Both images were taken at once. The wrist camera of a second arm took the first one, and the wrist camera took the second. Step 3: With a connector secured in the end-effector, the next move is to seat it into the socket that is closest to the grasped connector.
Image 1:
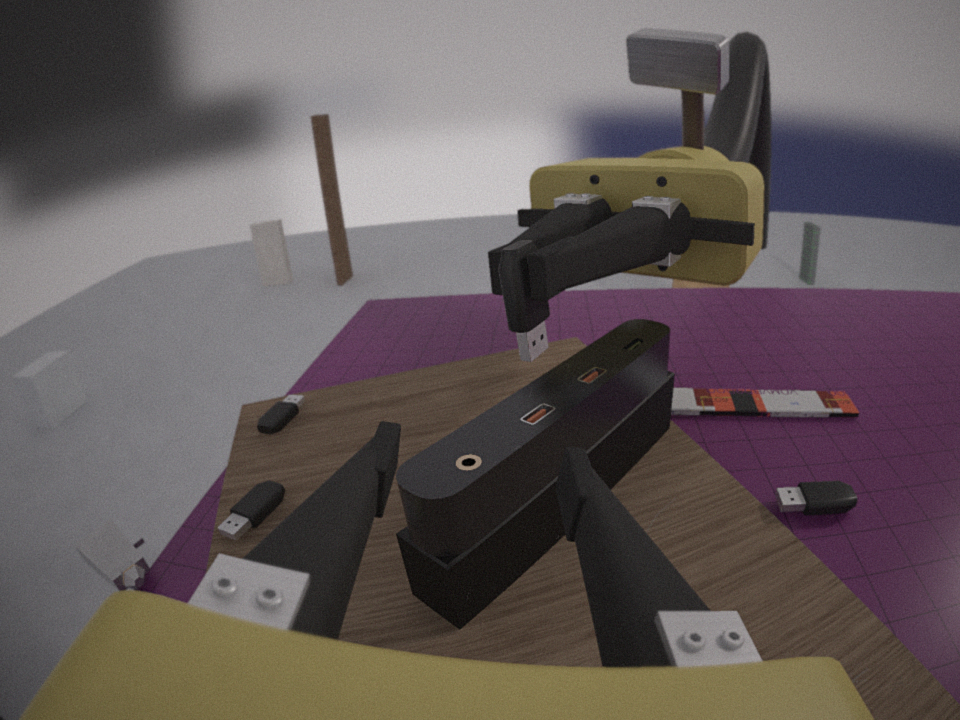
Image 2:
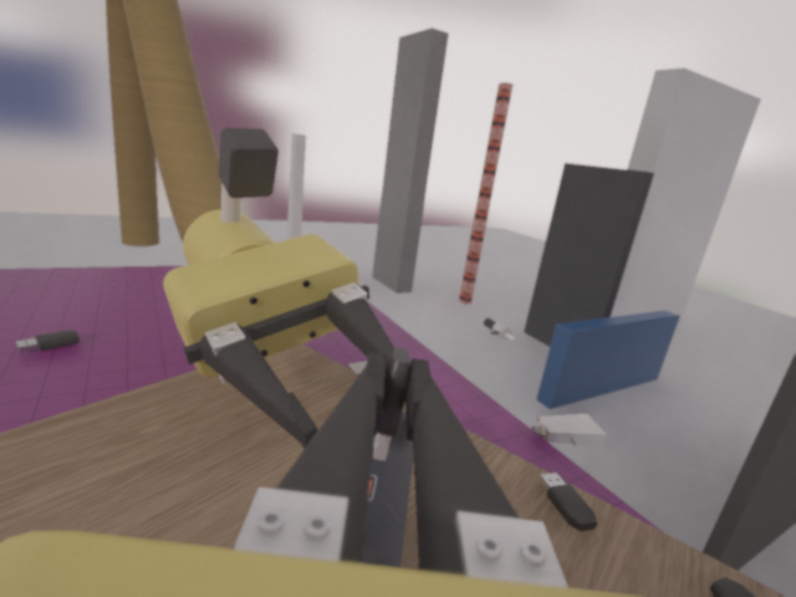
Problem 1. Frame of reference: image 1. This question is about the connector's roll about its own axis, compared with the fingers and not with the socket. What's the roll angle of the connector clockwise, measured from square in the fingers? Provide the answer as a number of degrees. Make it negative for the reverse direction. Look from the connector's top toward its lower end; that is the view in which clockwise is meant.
0
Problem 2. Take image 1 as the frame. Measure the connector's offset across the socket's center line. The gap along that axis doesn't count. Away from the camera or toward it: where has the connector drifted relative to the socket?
Away from it
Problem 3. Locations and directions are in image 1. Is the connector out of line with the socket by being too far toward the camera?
No
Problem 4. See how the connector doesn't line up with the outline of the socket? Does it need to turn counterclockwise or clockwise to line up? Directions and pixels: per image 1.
clockwise
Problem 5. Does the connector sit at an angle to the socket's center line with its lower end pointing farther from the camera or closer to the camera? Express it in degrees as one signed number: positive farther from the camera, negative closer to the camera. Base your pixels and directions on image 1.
0
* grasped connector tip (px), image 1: x=534, y=354
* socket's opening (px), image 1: x=538, y=413
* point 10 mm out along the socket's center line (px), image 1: x=537, y=389
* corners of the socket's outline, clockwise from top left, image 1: x=521, y=419, x=543, y=404, x=554, y=408, x=532, y=423
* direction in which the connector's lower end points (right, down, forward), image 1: [0.18, 0.89, 0.43]
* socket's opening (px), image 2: x=366, y=486
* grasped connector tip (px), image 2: x=380, y=450
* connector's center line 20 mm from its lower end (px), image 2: x=390, y=403
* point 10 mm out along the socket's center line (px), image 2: x=369, y=466
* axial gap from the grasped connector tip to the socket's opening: 0.0216 m
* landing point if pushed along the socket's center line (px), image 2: x=373, y=495
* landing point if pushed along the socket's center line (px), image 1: x=537, y=406
